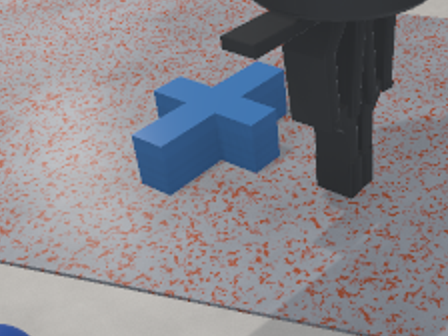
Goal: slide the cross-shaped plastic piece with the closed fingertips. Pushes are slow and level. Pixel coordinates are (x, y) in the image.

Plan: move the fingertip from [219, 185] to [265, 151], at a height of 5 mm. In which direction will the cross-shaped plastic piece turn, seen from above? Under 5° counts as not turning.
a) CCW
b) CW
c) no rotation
a
